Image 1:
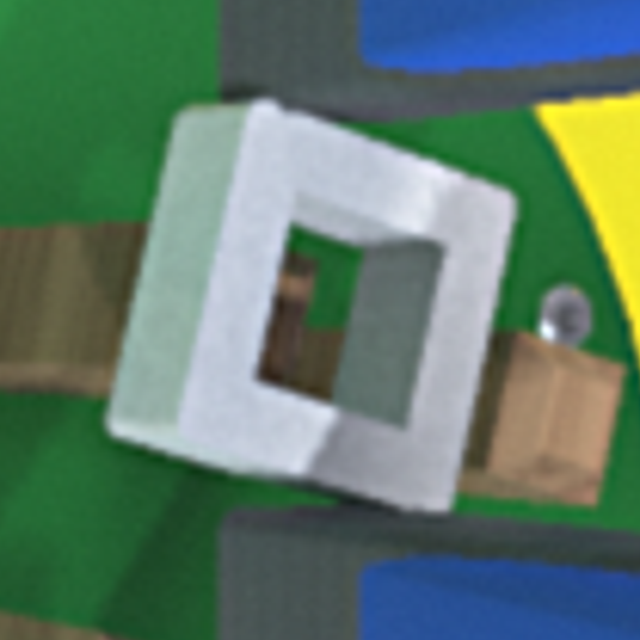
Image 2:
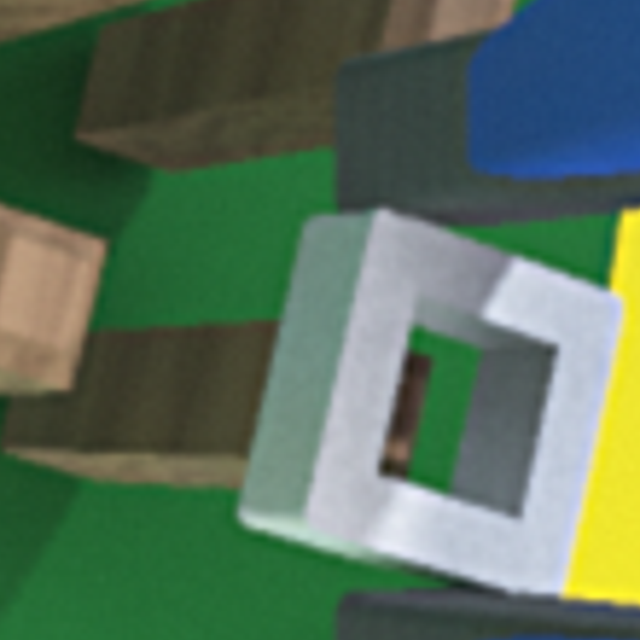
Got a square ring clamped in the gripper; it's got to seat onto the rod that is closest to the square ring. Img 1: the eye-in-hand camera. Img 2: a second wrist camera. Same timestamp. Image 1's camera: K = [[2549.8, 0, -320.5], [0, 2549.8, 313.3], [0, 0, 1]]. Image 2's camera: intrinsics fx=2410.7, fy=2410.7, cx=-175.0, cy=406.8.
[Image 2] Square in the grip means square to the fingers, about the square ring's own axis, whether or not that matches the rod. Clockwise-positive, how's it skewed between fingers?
+15.4°
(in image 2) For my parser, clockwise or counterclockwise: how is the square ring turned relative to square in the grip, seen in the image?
clockwise
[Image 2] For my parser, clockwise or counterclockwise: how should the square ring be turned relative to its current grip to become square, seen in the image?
counterclockwise
